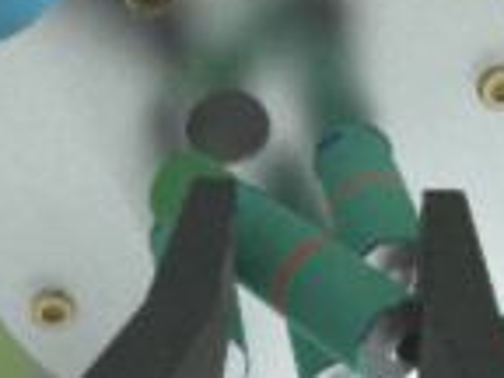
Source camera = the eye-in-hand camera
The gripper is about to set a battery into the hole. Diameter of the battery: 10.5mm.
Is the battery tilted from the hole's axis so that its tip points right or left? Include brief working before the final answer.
Tip at (183, 189)
30 mm back along its center line: (320, 287)
If it were straight, that would be at (201, 324)
The difference has a component of 124.5 px right
At about 9.2 px/mm, that's 124.5 / 9.2 = 13.5 mm
Its tail end leans asin(13.5 / 30) = 27° that way, so its tip points left
Final answer: left
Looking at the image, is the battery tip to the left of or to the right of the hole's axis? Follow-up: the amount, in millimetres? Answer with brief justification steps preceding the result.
Tip at (183, 189), hole at (228, 128)
Gap along the axis ≈ 8.9 mm
Pushed straight in, it lands at (179, 157)
Its miss has a component of 53.2 px left
Scale that way ≈ 7.59 px/mm
Offset = 53.2 / 7.59 = 7.0 mm
Final answer: left, 7.0 mm
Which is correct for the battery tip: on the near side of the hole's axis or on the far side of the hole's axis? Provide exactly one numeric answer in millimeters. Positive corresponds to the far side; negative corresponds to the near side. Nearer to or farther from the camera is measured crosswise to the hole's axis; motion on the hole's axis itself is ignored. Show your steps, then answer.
Tip at (183, 189), hole at (228, 128)
Gap along the axis ≈ 8.9 mm
Pushed straight in, it lands at (179, 157)
Its miss has a component of 20.8 px to the far side
Scale that way ≈ 6.73 px/mm
Offset = 20.8 / 6.73 = 3.1 mm
Final answer: 3.1
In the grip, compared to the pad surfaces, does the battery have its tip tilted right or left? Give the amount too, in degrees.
left, 37°
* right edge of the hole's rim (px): (270, 121)
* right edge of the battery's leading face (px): (217, 175)
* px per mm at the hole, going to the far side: 6.8
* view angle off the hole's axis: 27°
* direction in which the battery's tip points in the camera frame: [-0.61, -0.38, 0.69]
